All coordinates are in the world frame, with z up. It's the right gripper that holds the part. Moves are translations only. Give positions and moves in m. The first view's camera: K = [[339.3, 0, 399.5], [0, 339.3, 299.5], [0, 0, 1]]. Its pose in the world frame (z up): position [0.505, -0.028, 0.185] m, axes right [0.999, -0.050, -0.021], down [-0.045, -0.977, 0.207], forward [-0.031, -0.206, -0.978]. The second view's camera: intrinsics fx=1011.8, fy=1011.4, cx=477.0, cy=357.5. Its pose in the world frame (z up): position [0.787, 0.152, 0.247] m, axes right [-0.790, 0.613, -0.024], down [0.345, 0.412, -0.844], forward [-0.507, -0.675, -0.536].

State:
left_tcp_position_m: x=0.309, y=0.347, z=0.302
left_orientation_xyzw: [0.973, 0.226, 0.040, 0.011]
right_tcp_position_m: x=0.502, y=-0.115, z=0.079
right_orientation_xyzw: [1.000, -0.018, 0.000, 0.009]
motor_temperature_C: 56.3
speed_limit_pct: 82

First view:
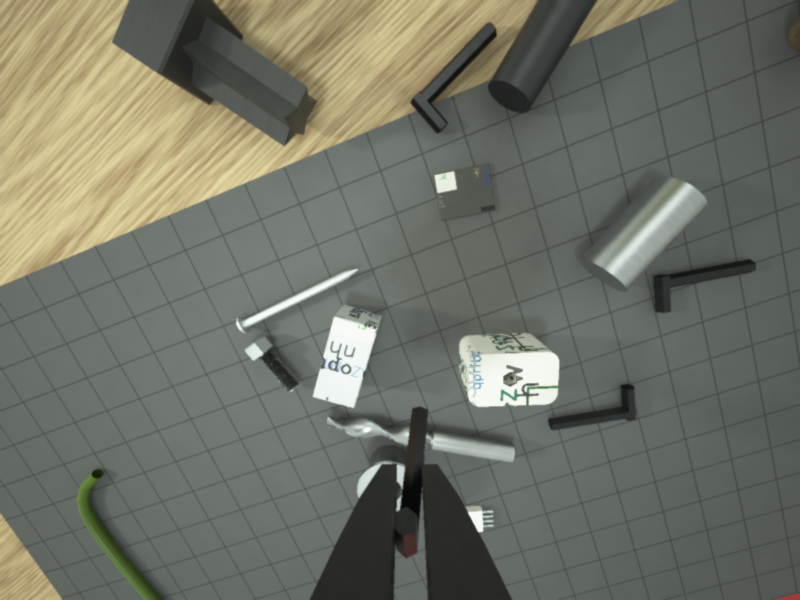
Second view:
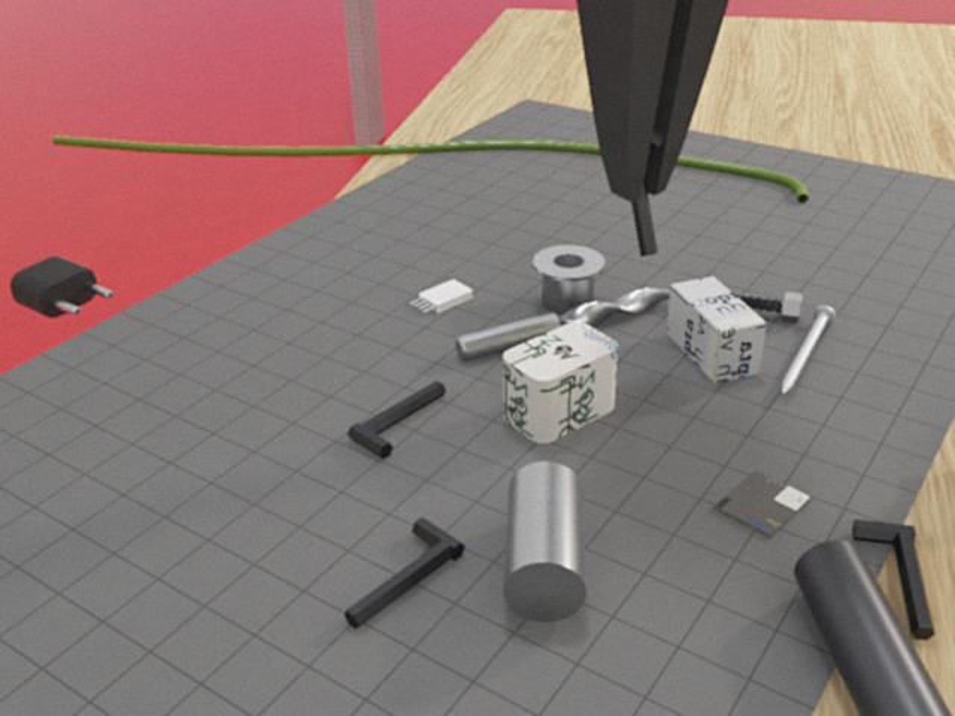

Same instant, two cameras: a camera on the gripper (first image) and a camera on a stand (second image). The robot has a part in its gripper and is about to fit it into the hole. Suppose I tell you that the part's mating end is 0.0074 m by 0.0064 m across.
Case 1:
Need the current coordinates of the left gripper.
x=0.309, y=0.347, z=0.302
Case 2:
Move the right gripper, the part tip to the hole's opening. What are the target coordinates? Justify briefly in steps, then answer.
Now at x=0.502, y=-0.115, z=0.079
Move by x=0.045, y=-0.001, z=-0.028
x: 0.502 + 0.045 = 0.547
y: -0.115 - 0.001 = -0.116
z: 0.079 - 0.028 = 0.051
So: x=0.547, y=-0.116, z=0.051
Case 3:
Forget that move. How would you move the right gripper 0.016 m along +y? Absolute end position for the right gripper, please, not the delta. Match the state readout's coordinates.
x=0.502, y=-0.099, z=0.079
